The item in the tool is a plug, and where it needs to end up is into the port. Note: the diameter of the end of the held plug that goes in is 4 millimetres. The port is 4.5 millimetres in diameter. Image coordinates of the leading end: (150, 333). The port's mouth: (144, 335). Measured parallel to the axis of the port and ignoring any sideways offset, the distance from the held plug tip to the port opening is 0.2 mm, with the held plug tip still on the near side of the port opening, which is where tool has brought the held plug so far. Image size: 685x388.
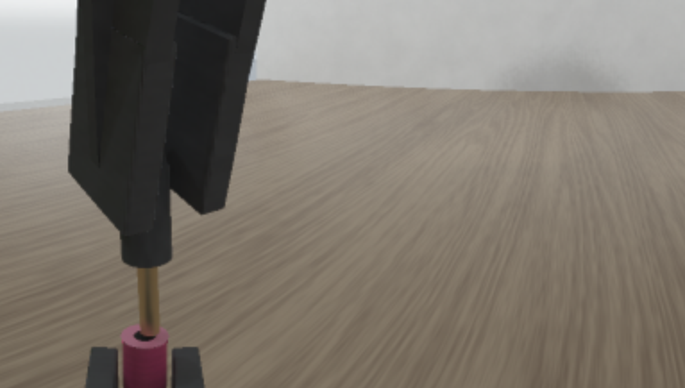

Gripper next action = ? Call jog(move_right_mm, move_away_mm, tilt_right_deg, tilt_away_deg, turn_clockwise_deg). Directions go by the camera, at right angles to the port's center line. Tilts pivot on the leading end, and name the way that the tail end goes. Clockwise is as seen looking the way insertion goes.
jog(-1.1, -0.7, 2, 2, 0)
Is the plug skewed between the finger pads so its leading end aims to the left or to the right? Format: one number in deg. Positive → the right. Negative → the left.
0
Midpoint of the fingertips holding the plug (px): (143, 191)
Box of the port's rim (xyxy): [133, 330, 156, 341]
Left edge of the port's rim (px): (133, 335)
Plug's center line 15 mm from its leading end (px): (147, 270)
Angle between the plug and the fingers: 16 degrees
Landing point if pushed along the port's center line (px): (150, 334)
